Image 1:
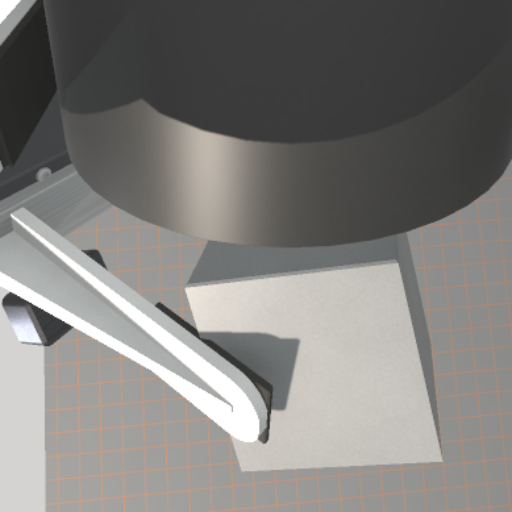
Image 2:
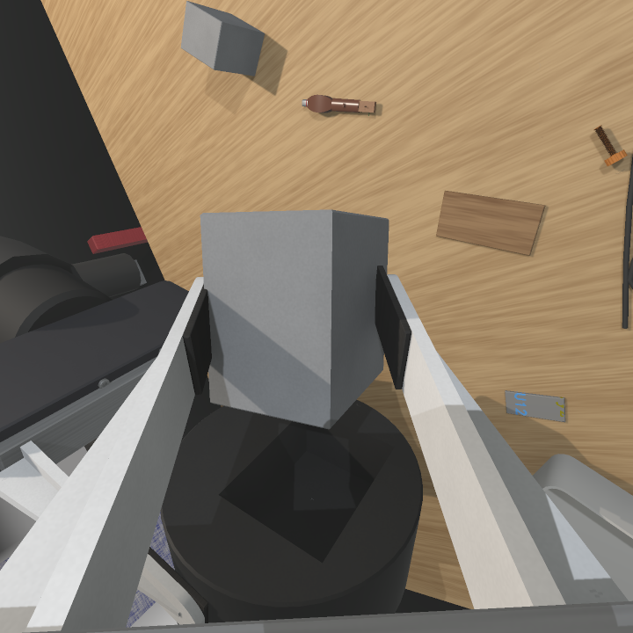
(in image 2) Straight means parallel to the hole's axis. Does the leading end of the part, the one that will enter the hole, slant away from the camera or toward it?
toward

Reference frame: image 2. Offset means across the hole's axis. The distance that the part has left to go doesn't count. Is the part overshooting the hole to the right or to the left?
left

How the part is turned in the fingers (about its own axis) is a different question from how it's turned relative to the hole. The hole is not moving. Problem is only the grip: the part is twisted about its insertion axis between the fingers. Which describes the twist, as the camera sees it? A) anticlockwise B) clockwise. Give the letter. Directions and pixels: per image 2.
B

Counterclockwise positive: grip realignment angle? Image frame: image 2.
+28°

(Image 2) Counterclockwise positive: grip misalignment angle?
-28°

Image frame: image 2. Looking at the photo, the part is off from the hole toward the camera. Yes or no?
No

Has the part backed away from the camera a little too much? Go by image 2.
Yes

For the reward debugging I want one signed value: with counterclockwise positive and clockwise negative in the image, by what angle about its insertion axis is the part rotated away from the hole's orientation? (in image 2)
8°

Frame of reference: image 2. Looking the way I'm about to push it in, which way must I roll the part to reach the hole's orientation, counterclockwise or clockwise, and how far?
Clockwise, 8°.

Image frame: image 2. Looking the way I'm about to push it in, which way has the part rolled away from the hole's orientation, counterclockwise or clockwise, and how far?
Counterclockwise, 8°.
